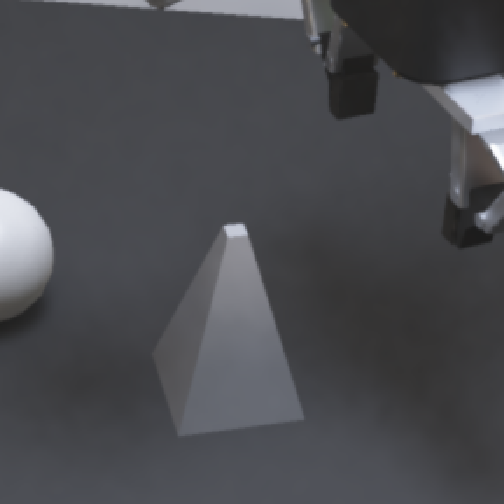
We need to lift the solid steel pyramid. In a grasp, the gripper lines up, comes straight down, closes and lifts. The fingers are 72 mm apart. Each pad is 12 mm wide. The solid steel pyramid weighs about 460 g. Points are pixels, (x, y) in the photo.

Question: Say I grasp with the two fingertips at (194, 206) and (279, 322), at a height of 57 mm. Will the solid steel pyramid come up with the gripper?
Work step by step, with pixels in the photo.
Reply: Way in: clear.
The fingers overlap it by 13 mm from their tips.
Width at the pads: 15 mm
Once gripped, the pads press on it about 20° from head-on.
Weight: about 460 g
Center of mass: (229, 343), 0 mm horizontally from the middle of where it's gripped
The pads can hold that.
Answer: Yes.
